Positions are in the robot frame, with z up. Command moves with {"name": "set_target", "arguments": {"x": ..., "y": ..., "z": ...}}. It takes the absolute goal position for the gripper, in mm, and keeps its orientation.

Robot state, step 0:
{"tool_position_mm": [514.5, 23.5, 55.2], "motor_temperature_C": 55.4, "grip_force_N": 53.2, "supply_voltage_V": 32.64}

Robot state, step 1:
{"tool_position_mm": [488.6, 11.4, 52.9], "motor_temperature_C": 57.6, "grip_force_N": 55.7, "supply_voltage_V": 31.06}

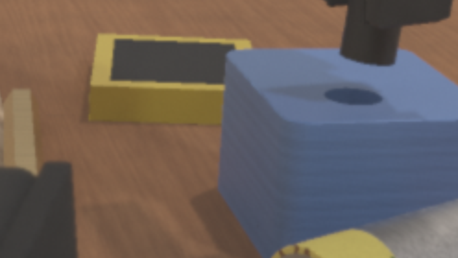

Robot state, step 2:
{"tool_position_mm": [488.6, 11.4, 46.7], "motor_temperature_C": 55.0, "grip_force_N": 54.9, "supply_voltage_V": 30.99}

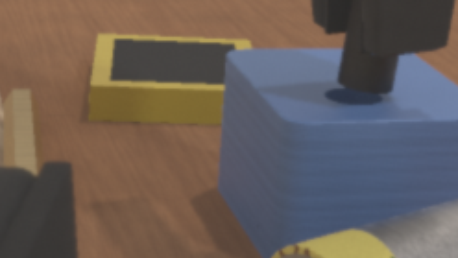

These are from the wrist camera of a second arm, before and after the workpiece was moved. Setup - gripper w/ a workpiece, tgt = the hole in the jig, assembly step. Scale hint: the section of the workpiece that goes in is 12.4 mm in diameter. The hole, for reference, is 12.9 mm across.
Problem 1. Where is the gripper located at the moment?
[488.6, 11.4, 46.7]
